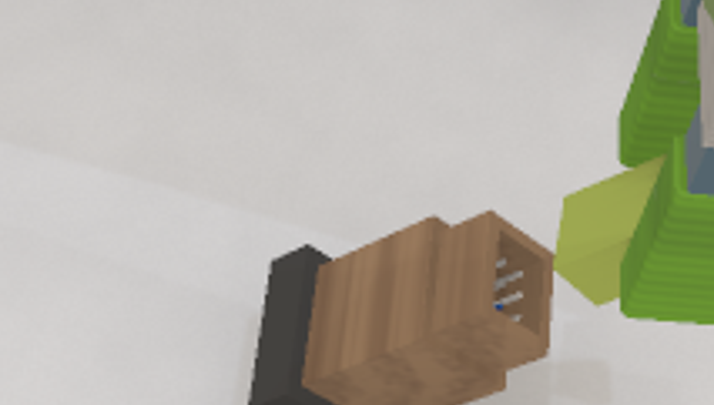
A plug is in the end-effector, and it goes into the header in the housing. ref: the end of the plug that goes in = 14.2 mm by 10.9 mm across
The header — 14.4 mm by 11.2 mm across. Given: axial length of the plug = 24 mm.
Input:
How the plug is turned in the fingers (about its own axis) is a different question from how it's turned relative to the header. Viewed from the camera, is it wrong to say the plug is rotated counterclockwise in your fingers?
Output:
Yes

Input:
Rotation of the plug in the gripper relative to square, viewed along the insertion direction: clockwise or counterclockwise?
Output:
Clockwise

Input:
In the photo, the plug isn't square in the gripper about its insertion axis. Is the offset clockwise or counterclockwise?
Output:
Clockwise

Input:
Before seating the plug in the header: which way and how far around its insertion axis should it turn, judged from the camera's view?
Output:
counterclockwise 7°

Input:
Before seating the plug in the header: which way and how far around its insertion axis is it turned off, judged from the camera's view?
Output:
clockwise 7°

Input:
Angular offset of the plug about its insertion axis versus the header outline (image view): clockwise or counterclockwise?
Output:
clockwise

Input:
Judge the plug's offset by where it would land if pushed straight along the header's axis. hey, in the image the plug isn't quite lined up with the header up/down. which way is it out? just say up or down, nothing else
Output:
up
